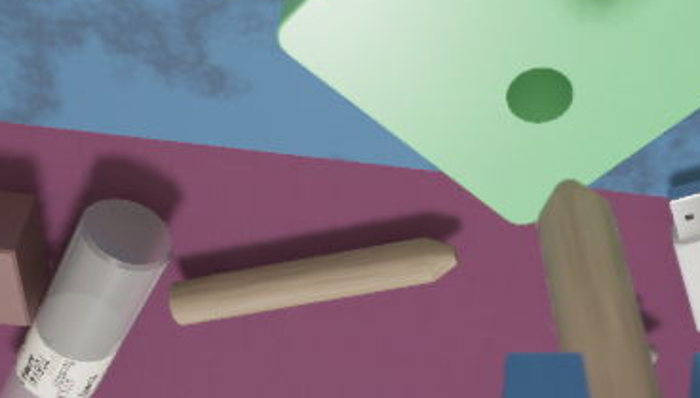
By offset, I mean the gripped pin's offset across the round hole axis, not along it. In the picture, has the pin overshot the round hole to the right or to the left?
It has overshot to the right.
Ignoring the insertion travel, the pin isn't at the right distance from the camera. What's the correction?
Move it farther from the camera.
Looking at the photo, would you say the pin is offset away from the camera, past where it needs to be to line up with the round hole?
No
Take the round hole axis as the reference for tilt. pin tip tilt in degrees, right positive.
-3
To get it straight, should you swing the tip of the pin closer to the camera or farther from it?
closer
